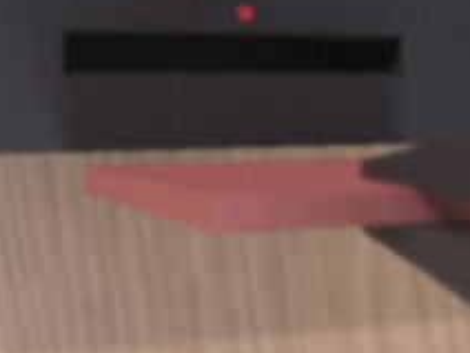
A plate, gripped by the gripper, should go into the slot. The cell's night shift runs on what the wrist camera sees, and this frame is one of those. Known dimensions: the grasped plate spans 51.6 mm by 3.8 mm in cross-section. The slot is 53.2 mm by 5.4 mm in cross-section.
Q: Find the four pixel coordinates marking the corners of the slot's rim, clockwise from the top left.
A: [66, 33], [404, 38], [404, 73], [66, 72]

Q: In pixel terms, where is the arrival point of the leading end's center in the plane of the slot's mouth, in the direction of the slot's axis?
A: [247, 171]

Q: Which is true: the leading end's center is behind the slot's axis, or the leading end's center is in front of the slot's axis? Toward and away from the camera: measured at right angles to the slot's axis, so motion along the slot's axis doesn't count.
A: behind

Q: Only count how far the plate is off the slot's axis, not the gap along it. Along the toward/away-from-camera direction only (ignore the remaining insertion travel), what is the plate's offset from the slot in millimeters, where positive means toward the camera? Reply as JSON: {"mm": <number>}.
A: {"mm": -1.7}

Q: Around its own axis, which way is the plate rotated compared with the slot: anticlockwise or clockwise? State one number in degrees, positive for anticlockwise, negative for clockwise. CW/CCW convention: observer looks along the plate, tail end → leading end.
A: 0

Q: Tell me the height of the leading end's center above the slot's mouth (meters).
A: 0.0046 m

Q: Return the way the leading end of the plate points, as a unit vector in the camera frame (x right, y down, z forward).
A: [-0.40, 0.00, 0.92]

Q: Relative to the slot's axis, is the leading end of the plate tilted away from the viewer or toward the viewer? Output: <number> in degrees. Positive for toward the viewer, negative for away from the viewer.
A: 0

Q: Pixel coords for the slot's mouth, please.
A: [244, 54]
